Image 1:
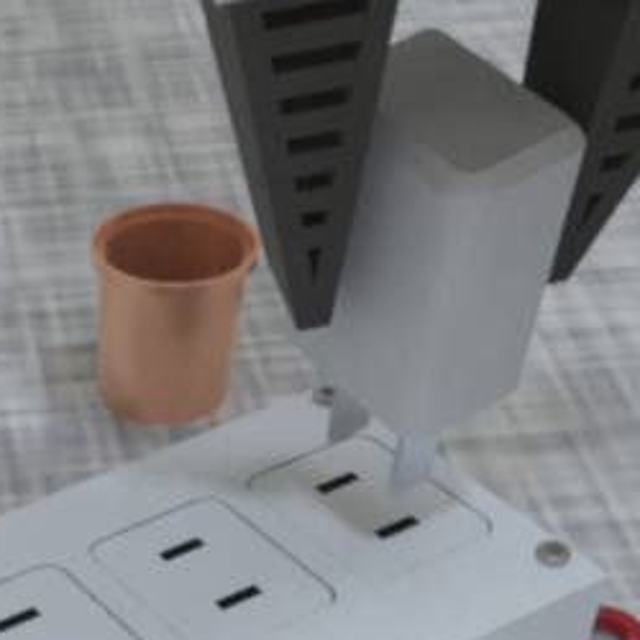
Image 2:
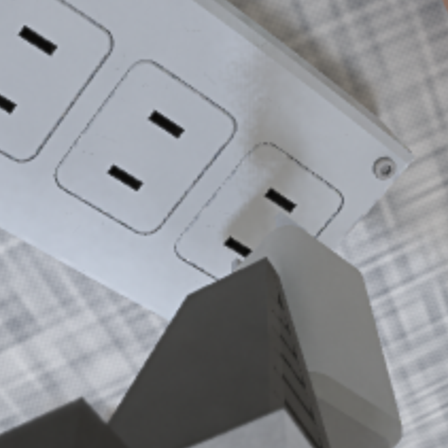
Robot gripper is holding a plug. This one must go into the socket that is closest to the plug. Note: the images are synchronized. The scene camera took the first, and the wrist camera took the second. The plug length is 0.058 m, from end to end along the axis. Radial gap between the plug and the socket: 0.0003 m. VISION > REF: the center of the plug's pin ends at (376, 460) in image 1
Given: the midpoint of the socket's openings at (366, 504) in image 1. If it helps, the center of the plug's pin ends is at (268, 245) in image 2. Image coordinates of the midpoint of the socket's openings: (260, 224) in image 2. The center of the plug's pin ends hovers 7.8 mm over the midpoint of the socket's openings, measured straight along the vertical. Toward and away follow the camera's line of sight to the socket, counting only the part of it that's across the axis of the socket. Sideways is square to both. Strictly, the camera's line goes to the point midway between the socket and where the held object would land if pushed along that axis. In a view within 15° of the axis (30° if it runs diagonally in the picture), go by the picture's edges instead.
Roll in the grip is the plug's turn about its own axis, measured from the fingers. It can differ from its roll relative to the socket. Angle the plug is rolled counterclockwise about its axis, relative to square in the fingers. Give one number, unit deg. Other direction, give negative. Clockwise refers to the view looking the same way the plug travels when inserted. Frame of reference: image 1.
21.6
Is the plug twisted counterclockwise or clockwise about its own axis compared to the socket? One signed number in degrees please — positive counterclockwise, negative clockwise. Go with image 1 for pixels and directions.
0.0
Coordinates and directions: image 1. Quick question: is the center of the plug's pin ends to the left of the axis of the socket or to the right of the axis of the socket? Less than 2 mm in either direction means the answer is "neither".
neither
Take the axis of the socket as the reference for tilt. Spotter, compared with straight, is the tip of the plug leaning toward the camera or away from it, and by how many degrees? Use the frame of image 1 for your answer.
Away from the camera, 10.2°
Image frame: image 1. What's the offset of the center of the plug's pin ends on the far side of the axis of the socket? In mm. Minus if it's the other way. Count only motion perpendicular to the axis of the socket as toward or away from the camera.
-0.2
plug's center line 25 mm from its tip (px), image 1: (405, 321)
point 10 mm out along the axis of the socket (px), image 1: (377, 446)
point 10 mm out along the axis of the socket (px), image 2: (271, 250)
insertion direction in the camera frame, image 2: [-0.21, -0.51, 0.83]
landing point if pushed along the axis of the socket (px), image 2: (259, 225)
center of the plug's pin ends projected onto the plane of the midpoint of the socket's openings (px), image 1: (368, 505)
